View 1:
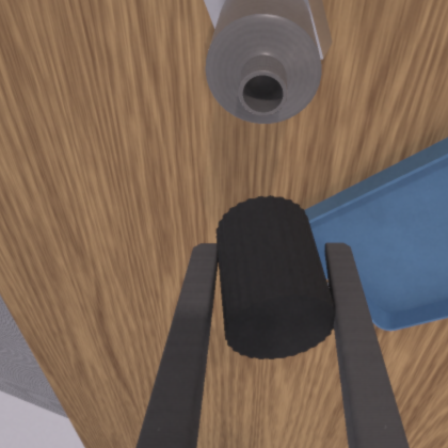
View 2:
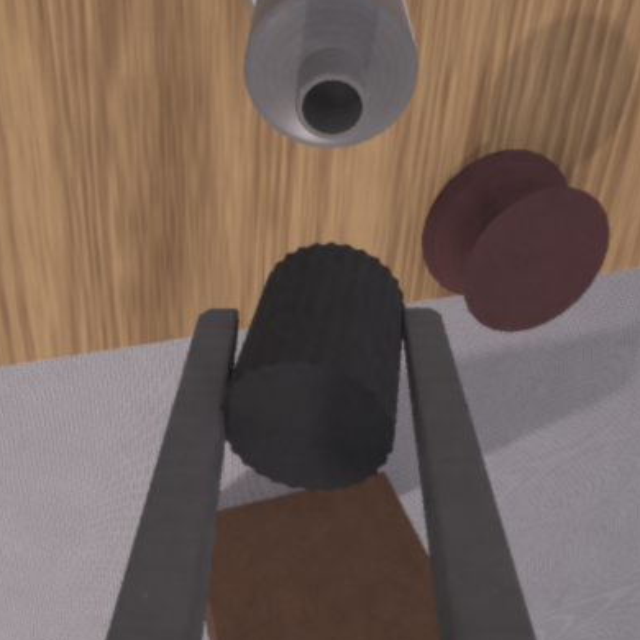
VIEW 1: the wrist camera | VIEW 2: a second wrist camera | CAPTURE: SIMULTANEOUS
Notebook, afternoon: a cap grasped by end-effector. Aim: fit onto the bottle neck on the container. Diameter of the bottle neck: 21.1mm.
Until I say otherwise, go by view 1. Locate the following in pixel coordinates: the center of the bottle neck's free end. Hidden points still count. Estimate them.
(263, 94)

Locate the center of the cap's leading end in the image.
(262, 230)

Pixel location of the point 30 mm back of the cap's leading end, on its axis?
(280, 322)

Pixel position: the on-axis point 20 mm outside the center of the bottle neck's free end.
(262, 115)

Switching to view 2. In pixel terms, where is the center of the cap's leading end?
(333, 302)

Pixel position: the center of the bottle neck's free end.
(332, 107)

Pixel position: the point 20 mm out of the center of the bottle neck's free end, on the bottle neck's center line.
(333, 142)

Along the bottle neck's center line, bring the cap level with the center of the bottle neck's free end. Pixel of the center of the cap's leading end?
(328, 99)

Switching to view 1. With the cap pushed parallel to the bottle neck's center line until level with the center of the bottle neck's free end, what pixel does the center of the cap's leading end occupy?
(265, 99)

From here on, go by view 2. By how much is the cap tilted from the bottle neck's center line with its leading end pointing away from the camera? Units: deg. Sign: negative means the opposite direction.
+5.9

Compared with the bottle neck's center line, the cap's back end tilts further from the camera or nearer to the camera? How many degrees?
nearer, 5.9 degrees

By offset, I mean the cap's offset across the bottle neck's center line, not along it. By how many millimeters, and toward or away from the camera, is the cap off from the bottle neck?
2.7 mm toward the camera.

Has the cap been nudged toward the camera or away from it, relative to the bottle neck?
Toward it

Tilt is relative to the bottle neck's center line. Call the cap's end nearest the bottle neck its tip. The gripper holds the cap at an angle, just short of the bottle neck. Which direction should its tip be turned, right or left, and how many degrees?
Left, 8.4 degrees

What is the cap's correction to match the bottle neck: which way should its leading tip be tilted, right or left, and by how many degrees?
Left, 8.4 degrees

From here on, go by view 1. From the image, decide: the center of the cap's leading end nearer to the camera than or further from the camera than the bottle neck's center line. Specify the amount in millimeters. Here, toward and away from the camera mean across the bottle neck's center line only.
further, 2.6 mm

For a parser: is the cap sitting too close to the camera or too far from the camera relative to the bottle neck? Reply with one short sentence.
It is too far from the camera.
